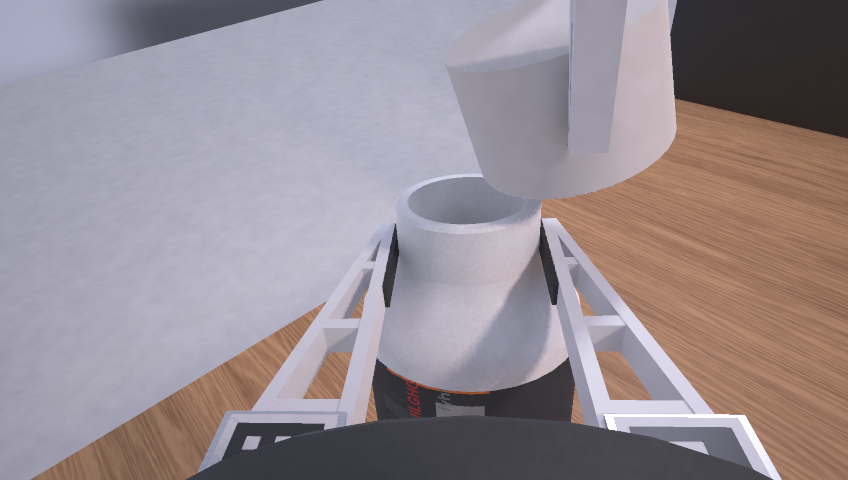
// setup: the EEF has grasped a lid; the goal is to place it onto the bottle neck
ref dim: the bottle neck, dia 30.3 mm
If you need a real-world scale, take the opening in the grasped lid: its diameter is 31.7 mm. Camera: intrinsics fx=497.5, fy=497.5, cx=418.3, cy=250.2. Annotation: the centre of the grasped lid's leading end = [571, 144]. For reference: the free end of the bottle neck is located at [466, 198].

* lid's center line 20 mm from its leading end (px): [550, 40]
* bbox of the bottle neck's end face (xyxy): [397, 173, 538, 229]
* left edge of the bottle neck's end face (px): [398, 197]
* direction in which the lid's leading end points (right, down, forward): [0.35, 0.75, 0.56]
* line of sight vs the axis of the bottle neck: 67.0°
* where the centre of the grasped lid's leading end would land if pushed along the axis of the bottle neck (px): [567, 198]
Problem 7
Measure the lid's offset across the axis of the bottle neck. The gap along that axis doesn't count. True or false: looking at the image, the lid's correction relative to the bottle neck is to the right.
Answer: False
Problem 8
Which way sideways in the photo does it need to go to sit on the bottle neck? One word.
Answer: left
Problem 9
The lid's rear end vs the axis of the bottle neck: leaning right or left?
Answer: left
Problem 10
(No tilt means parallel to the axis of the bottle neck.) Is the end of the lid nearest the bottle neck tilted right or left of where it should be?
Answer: right
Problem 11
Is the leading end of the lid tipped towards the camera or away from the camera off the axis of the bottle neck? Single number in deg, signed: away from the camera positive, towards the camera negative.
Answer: 10.9
